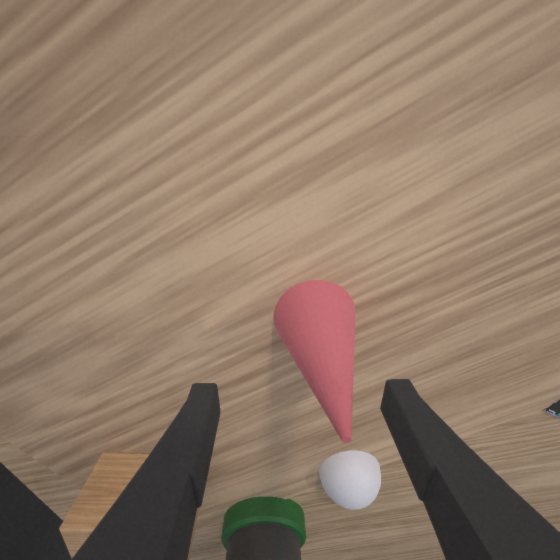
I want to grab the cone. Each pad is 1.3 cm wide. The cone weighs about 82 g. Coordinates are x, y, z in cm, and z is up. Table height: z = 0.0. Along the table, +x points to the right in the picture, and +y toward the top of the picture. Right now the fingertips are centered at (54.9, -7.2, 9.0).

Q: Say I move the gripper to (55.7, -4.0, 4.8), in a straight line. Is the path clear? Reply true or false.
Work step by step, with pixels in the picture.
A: Path of the gripper's tip: (301, 396) to (310, 277)
Height above the table: 9.0 cm to 4.8 cm
Nothing is in the way.
Answer: true

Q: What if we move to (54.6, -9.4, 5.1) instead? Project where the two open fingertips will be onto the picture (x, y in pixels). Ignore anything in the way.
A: (230, 371) and (345, 369)

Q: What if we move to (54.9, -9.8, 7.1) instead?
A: (231, 406) and (359, 403)

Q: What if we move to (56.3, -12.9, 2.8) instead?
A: (263, 386) and (356, 384)

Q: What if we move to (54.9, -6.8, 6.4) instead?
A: (228, 346) and (363, 344)

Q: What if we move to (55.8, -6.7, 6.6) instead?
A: (247, 347) and (383, 345)

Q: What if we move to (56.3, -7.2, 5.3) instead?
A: (258, 339) and (382, 337)

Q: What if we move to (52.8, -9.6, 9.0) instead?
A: (173, 442) and (322, 438)

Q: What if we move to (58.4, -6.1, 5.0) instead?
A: (300, 317) and (425, 315)
